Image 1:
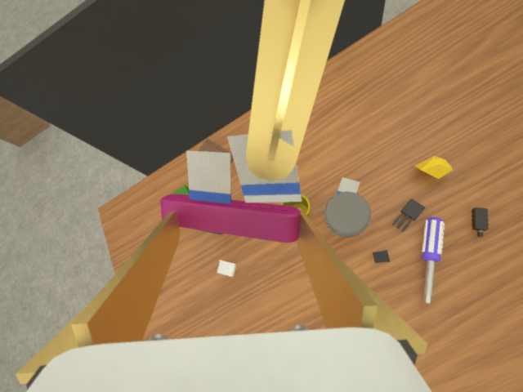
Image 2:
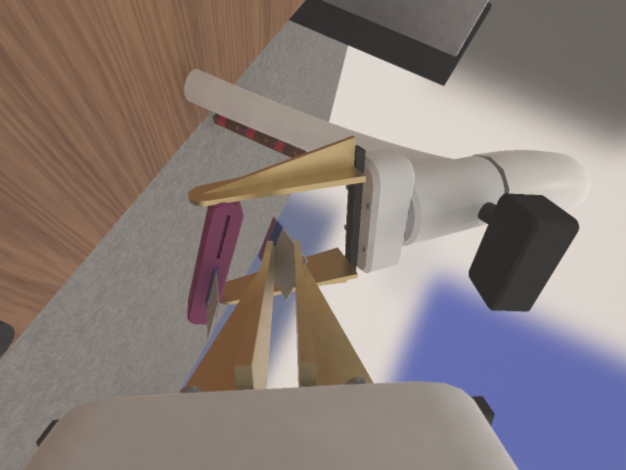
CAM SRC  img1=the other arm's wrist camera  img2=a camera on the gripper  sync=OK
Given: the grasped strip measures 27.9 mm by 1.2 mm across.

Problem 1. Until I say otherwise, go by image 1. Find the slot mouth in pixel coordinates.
[263, 207]

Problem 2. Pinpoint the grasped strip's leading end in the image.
[272, 201]

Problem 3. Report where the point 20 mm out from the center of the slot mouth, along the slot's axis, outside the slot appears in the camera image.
[264, 172]

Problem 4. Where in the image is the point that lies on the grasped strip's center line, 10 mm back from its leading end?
[268, 183]

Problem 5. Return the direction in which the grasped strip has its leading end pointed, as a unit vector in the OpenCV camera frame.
[0.20, 0.83, 0.53]

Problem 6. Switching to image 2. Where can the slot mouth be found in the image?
[223, 237]

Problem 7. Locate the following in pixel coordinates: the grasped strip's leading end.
[266, 236]

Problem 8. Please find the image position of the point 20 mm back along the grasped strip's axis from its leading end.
[283, 262]

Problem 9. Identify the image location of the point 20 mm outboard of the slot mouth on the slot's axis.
[225, 258]

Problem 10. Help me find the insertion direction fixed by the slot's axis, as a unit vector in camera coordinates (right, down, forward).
[-0.30, -0.53, 0.79]

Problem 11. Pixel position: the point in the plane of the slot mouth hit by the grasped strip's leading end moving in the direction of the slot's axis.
[262, 227]

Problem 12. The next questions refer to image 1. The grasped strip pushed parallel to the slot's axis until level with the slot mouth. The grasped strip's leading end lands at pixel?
[272, 221]

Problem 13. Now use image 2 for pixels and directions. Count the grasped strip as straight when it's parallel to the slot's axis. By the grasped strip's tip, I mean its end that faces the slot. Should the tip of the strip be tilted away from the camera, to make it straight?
Yes

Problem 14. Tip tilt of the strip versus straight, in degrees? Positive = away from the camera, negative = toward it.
-15°

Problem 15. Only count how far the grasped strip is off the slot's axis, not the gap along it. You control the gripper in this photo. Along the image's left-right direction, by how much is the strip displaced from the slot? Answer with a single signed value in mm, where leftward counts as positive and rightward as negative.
-22.7 mm

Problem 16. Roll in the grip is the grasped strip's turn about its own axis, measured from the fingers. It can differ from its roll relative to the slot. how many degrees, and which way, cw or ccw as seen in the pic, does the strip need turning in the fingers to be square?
24° ccw

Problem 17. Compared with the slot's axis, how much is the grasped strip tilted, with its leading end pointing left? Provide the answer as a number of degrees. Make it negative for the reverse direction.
14

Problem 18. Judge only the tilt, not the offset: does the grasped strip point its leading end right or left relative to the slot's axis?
Left
